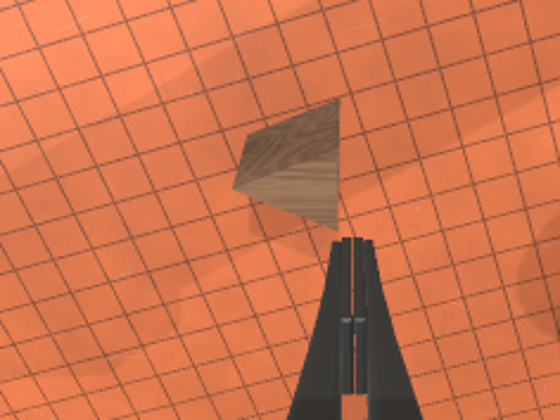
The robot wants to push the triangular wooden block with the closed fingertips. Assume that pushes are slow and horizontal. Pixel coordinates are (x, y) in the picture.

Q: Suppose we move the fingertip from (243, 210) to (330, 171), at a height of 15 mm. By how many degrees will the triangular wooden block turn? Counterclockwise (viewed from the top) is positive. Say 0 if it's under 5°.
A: 26
